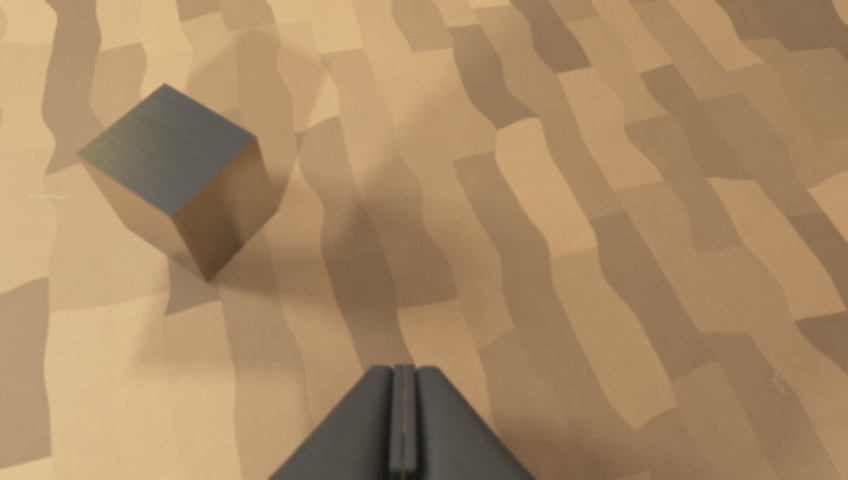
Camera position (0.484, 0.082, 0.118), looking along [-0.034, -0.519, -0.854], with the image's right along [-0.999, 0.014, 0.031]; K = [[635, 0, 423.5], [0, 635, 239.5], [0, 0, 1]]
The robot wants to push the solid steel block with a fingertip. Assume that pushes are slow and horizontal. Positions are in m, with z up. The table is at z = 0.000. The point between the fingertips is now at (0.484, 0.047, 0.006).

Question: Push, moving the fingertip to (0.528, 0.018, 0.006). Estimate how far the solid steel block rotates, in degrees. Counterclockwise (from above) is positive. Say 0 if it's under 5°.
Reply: -27
